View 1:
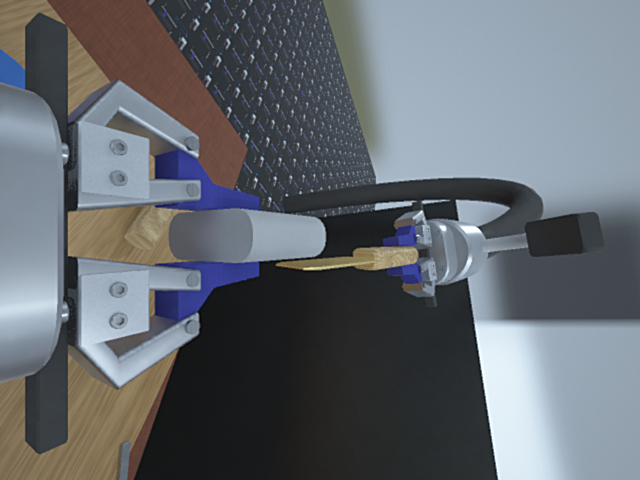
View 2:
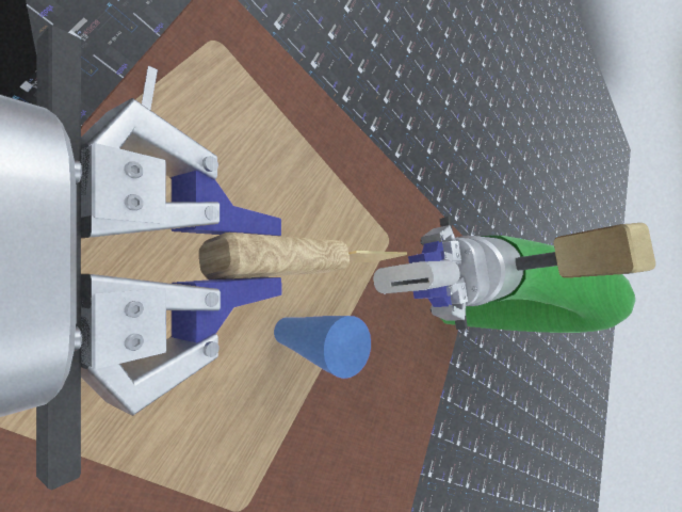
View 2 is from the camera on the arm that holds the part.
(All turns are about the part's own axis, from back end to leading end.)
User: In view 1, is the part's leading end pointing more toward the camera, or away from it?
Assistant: Toward

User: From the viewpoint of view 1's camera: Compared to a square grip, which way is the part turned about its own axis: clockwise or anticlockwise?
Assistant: Clockwise
